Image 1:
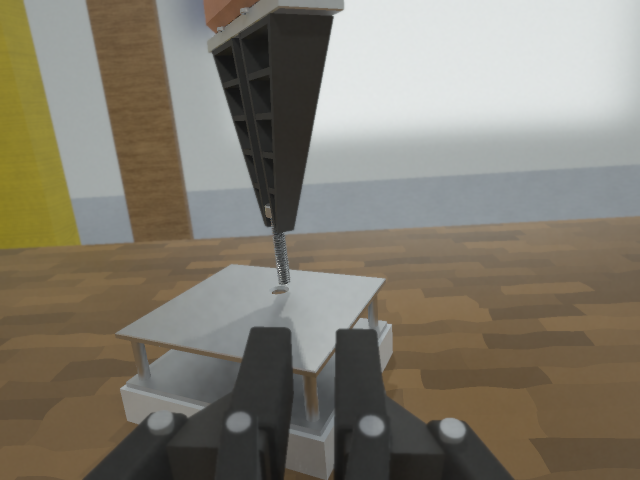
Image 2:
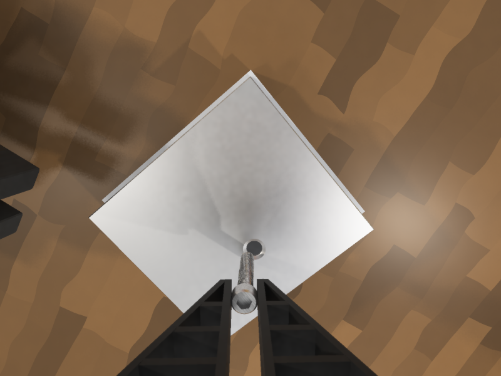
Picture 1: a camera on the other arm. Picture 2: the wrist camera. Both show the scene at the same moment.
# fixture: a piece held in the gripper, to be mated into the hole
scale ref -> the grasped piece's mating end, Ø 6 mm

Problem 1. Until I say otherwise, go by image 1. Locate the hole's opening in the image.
(278, 290)
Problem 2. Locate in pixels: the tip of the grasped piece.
(284, 283)
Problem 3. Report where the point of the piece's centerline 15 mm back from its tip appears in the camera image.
(281, 253)
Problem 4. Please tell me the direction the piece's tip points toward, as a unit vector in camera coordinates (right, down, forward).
[0.09, 0.94, 0.32]
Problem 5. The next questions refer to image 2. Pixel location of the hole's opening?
(254, 249)
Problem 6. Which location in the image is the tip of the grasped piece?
(247, 257)
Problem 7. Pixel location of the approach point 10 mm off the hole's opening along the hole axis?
(254, 259)
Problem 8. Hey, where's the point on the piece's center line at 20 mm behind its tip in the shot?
(245, 278)
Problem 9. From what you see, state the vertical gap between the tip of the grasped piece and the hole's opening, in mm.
4.1
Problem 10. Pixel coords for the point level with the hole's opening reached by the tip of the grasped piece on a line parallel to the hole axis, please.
(247, 254)
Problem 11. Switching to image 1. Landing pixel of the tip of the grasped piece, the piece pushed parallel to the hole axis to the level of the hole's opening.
(285, 291)
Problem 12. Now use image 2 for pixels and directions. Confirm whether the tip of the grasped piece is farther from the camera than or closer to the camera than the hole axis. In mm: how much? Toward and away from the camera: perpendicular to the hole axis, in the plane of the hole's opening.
2.2 mm farther
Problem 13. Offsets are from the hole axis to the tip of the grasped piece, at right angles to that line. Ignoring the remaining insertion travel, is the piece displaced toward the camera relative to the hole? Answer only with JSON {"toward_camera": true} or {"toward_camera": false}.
{"toward_camera": false}
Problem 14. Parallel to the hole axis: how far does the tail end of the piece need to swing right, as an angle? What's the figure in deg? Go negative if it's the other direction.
+1
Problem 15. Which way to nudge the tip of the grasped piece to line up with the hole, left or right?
Right
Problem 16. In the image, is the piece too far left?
Yes
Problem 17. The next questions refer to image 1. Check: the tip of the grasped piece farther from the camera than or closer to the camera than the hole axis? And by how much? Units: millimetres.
2.2 mm closer
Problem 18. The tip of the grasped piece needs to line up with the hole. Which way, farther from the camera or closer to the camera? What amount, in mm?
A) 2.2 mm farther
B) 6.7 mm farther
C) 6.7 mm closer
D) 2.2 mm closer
A
